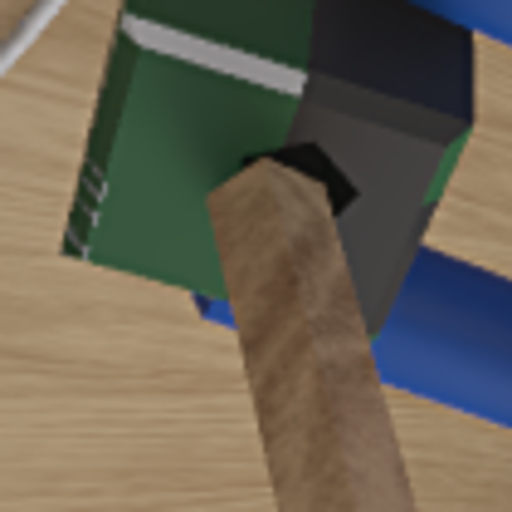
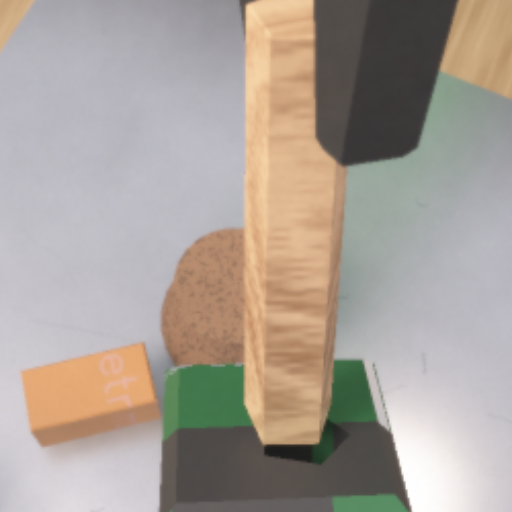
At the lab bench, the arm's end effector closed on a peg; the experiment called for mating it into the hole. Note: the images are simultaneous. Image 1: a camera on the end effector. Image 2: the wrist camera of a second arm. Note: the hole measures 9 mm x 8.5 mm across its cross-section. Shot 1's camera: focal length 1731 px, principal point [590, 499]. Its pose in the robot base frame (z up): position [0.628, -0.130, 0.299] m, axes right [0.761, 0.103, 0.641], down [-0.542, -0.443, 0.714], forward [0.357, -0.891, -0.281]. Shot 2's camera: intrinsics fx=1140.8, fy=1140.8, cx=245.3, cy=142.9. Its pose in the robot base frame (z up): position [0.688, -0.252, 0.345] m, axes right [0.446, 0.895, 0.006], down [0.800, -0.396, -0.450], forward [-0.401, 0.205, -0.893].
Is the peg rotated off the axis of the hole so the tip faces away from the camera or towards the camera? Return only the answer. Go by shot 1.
towards
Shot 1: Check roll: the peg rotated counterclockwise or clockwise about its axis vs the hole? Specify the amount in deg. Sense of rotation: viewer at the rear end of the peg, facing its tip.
17 deg counterclockwise
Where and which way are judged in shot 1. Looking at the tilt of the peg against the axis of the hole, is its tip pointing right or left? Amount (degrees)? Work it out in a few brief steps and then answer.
Tip at [265, 203]
20 mm back along its center line: [317, 405]
If it were straight, that would be at [242, 394]
The difference has a component of 75.3 px right
At about 15.32 px/mm, that's 75.3 / 15.32 = 4.9 mm
Its rear end leans asin(4.9 / 20) = 14° that way, so its tip points left
Final answer: 14 deg left
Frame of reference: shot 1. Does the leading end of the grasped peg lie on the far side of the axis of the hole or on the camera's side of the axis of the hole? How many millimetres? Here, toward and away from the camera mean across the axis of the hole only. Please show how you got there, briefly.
Shot 1: tip at [265, 203], hole at [296, 190]
Shot 2: tip at [288, 415], hole at [301, 436]
Let g be the gap along the axis, d the offset away from shot 1's camera, and s the offset to the right in shot 1
s ≈ -2.1 mm
In shot 1 it looks 1.2 mm out along the axis: 0.62 g + 0.79 d + 0.01 s = 1.2
In shot 2 it looks 1.9 mm out along the axis: 0.81 g - 0.17 d - 0.57 s = 1.9
Solving: g = 1.0 mm, d = 0.7 mm
Final answer: 0.7 mm to the far side
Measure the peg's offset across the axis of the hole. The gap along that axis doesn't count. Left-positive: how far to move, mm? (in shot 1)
-2.1 mm
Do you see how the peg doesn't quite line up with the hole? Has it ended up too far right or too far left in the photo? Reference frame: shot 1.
It's ended up too far left.
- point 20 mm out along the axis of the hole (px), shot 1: [277, 379]
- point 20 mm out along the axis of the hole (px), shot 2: [302, 252]
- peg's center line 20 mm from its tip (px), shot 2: [294, 265]
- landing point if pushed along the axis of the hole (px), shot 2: [288, 424]
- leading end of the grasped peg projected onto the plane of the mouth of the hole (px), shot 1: [266, 194]
